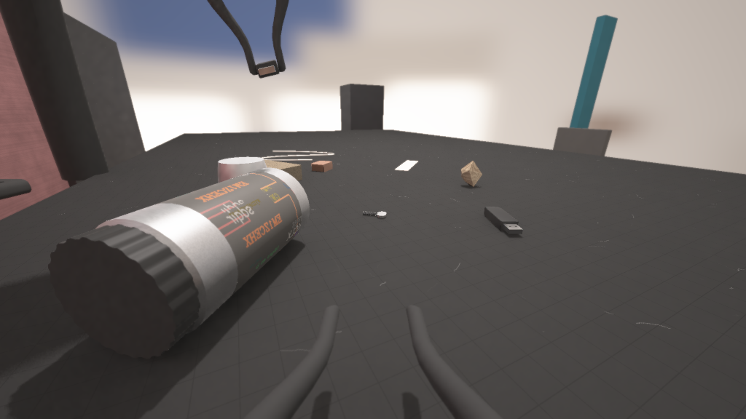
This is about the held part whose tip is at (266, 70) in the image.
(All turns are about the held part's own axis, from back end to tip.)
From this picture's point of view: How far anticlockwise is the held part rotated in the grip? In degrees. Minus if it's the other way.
6
